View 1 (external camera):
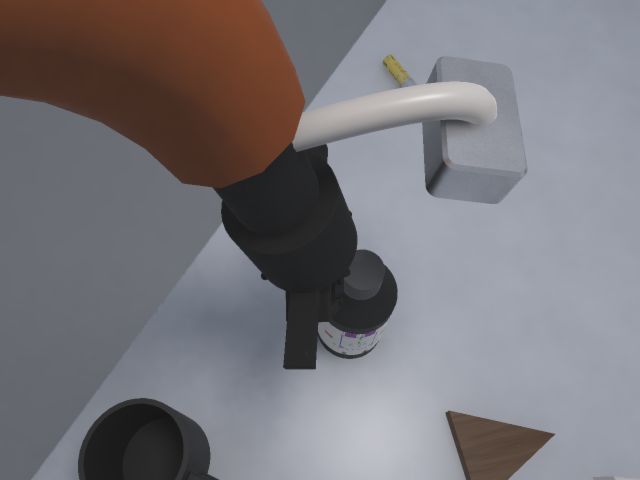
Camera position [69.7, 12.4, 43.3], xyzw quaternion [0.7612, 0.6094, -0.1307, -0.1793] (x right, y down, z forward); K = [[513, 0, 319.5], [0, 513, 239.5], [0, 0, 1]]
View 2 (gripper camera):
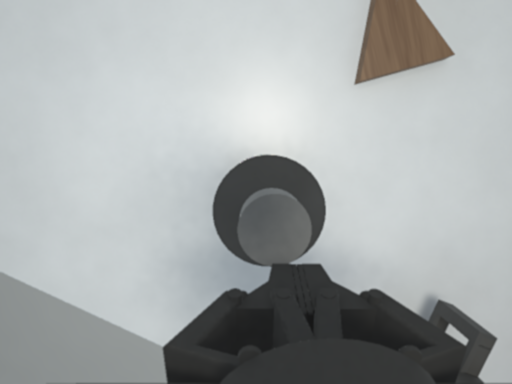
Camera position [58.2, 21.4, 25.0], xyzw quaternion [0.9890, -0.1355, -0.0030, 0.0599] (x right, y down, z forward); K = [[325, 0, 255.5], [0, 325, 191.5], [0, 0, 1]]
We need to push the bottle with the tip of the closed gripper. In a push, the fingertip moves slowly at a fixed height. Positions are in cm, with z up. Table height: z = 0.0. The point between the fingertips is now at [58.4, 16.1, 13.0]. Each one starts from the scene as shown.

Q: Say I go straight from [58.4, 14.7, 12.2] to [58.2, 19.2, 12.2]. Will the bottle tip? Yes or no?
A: Yes

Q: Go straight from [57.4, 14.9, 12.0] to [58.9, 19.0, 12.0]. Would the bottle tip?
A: Yes
